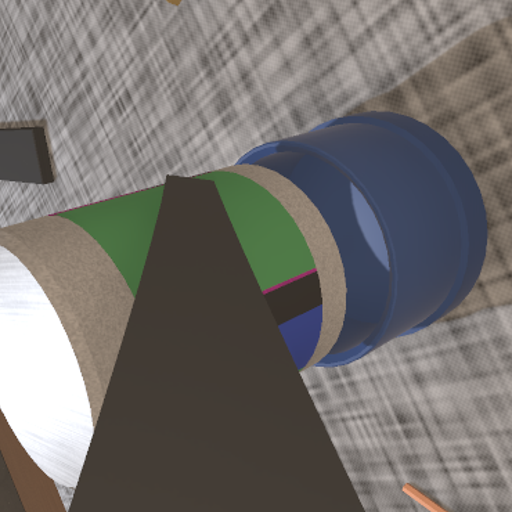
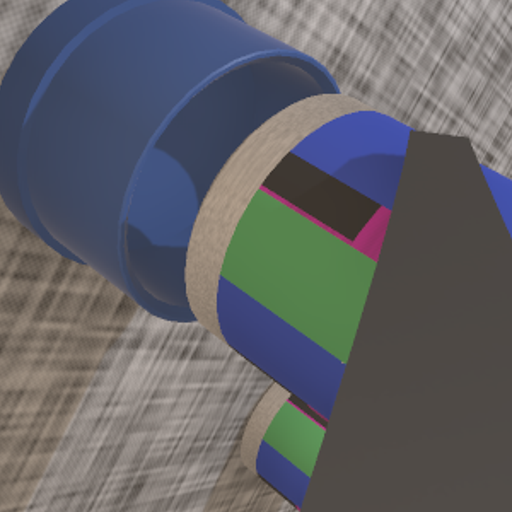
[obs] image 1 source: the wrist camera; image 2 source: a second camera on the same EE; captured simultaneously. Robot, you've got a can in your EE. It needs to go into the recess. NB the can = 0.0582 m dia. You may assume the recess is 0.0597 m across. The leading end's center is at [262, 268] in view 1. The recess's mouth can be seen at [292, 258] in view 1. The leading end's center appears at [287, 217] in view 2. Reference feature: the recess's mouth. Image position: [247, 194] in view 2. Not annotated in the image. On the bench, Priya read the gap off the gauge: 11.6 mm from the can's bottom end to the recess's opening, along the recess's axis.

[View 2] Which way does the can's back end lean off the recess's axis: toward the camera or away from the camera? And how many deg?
0°

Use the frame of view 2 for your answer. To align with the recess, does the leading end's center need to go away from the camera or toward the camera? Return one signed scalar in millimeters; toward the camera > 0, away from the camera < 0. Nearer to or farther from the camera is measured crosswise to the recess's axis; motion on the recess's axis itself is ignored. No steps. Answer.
0.5
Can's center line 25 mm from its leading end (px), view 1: [193, 296]
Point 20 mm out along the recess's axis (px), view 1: [242, 279]
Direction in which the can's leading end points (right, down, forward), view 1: [0.78, -0.29, 0.56]
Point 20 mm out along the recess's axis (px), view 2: [313, 236]
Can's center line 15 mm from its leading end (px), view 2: [338, 249]
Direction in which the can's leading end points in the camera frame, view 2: [-0.78, -0.47, 0.41]
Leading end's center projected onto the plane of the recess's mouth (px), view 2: [250, 193]
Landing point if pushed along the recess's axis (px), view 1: [290, 256]
